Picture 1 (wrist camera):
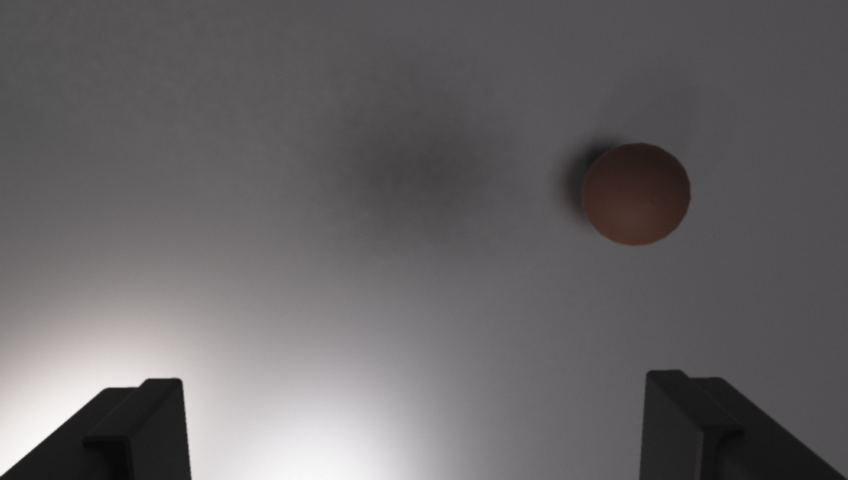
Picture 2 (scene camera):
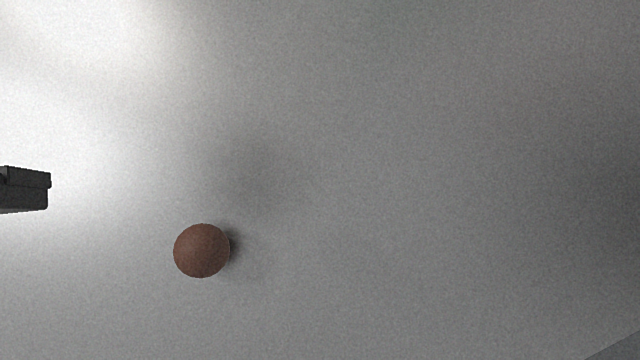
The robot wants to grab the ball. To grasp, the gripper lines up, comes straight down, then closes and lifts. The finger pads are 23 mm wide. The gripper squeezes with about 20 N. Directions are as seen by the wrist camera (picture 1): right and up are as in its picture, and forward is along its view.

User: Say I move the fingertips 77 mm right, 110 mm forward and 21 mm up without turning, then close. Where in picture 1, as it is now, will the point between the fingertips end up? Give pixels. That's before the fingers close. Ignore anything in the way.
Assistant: (635, 278)

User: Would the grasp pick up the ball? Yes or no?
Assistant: No

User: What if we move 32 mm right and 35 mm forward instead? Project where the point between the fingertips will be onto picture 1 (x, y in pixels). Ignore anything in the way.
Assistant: (559, 390)
